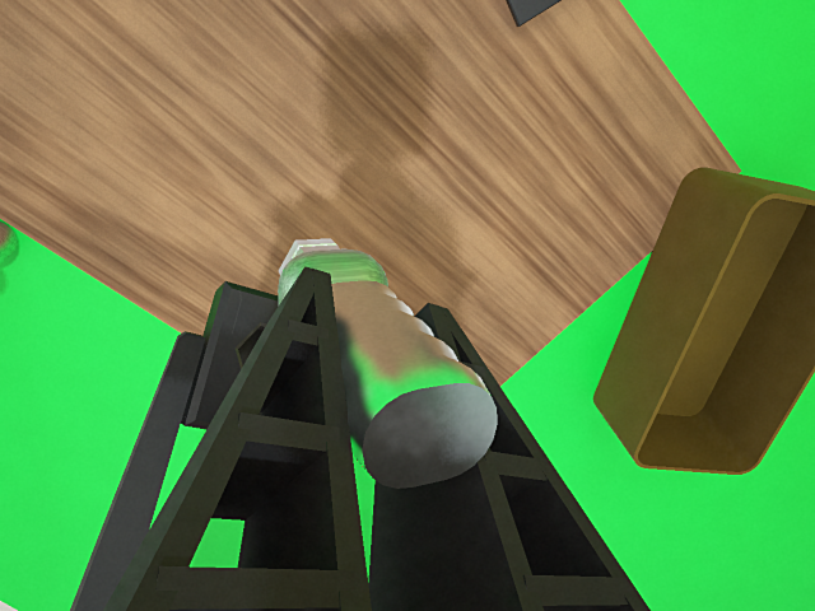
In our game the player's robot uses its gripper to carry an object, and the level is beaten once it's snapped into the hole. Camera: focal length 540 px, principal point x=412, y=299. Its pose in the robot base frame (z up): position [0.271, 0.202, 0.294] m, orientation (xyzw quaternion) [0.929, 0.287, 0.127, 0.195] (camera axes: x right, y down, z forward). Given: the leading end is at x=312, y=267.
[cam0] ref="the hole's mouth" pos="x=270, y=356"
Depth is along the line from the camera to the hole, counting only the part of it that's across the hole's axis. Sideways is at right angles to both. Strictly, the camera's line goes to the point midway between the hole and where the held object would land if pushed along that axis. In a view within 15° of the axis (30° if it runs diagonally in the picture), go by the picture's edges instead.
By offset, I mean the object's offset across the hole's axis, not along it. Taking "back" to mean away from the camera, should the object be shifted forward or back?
forward

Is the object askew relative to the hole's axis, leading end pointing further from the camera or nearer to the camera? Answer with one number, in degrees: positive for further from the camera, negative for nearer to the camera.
16

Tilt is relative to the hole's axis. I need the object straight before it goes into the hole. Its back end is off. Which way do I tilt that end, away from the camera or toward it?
Away from the camera.
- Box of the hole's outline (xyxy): [239, 326, 299, 385]
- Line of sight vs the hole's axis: 13°
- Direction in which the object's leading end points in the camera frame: [-0.36, -0.34, 0.87]

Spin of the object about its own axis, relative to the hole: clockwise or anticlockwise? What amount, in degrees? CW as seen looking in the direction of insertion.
22° anticlockwise

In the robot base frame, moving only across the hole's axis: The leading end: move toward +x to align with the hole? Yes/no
Yes

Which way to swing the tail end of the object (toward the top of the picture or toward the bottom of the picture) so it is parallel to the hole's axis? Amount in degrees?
24° up

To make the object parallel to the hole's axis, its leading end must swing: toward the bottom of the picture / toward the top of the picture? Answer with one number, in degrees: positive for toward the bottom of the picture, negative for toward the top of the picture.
24

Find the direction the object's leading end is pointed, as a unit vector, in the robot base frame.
[-0.15, -0.21, -0.97]

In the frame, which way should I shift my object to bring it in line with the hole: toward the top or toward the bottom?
bottom

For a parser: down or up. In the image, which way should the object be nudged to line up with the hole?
down
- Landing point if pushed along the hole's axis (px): x=288, y=283

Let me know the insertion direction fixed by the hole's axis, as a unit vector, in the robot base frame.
[0.00, -0.63, -0.78]

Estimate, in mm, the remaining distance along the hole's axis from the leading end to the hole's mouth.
Hard to tell when looking along the axis: probably 15 to 28 mm. A side view would settle it.
